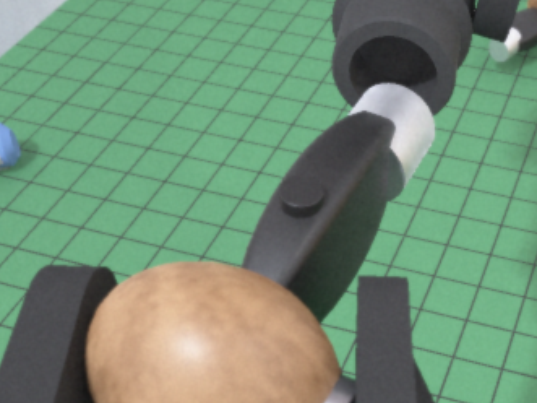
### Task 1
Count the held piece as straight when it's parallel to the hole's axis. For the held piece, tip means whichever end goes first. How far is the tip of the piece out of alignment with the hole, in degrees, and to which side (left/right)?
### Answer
17 degrees, right
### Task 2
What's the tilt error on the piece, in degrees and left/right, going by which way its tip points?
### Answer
17° right
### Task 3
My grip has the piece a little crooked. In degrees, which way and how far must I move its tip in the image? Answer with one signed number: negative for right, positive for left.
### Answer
17°
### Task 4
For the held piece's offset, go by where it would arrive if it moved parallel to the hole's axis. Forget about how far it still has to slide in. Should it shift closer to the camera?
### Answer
Yes
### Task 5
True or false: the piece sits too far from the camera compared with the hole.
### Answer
True
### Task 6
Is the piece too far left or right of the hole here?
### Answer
right
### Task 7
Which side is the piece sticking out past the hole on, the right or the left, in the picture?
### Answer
right
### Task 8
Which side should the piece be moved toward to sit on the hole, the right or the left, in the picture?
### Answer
left
